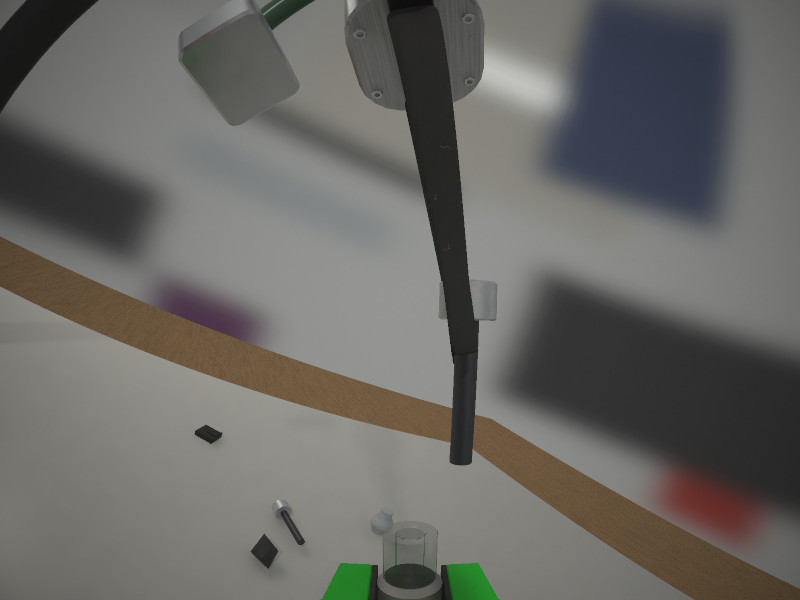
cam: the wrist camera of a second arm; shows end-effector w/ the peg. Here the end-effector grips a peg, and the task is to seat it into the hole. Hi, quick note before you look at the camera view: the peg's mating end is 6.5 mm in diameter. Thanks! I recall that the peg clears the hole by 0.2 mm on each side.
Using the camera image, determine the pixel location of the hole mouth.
(410, 532)
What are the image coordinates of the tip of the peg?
(460, 461)
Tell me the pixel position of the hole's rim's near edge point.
(409, 538)
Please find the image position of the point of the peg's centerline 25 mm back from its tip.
(465, 377)
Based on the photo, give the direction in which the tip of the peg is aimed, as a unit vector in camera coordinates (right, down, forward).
[-0.03, 1.00, -0.04]
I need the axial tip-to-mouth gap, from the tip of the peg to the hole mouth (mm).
10.4 mm
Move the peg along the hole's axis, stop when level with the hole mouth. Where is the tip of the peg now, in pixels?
(459, 494)
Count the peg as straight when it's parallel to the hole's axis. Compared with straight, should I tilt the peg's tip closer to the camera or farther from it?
Closer to the camera.
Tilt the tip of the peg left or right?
Right
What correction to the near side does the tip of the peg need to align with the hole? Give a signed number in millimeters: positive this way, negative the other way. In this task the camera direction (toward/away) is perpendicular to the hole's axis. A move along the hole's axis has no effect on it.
25.9
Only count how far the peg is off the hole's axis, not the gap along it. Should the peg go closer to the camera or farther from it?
Closer
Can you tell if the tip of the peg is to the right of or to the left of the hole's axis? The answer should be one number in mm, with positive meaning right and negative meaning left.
12.5
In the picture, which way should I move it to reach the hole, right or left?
left
